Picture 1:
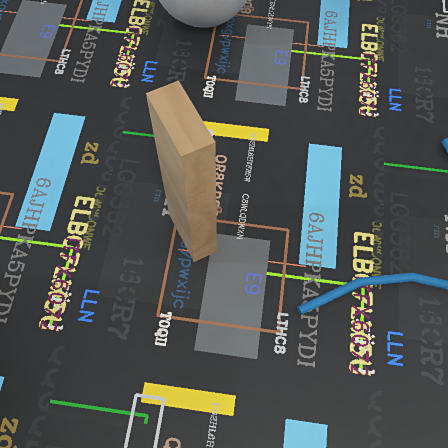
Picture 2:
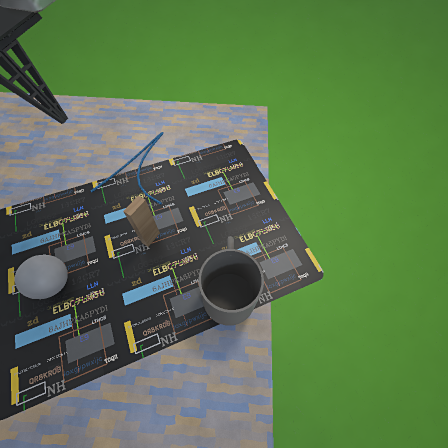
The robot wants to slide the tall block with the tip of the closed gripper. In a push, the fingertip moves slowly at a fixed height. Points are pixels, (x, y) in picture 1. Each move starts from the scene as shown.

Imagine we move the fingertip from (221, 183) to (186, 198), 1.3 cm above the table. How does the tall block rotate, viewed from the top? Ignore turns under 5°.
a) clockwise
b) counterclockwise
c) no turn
b

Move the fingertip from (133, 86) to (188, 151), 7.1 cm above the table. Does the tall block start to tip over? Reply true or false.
true

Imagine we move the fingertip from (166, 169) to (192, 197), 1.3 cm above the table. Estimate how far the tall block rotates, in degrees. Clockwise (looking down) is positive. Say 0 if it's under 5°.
17

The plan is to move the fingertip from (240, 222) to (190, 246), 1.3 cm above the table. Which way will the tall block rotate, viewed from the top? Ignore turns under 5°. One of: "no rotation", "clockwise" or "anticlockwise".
clockwise
